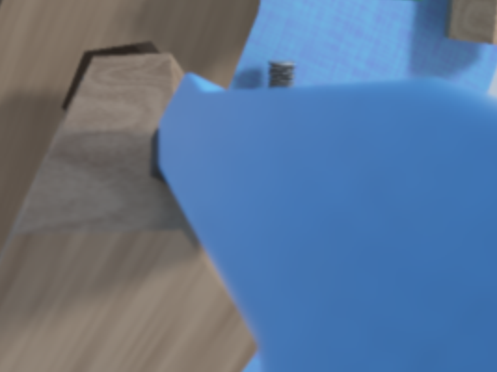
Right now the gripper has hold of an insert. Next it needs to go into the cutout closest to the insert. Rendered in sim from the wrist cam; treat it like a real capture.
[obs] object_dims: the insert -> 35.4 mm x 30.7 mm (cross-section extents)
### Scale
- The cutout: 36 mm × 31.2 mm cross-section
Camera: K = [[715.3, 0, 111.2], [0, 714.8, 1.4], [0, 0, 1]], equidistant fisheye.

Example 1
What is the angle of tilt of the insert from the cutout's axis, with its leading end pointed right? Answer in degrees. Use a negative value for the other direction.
14
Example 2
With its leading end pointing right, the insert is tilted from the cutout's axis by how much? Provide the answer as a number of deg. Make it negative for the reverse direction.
14
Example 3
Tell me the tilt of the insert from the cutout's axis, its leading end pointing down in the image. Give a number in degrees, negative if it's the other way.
-5
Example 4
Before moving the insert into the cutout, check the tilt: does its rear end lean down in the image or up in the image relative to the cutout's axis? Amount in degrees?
Down, 5°
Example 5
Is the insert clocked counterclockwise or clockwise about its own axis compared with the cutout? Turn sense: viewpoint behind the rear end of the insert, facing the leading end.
Clockwise
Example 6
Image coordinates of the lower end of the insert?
[135, 118]
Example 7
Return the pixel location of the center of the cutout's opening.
[125, 103]
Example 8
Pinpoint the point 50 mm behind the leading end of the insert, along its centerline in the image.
[125, 204]
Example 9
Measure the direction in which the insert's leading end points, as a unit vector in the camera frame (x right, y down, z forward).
[0.07, -0.13, 0.99]
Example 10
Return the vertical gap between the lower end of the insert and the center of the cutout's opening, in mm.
22 mm
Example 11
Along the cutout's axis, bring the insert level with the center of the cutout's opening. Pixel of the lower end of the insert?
[118, 101]
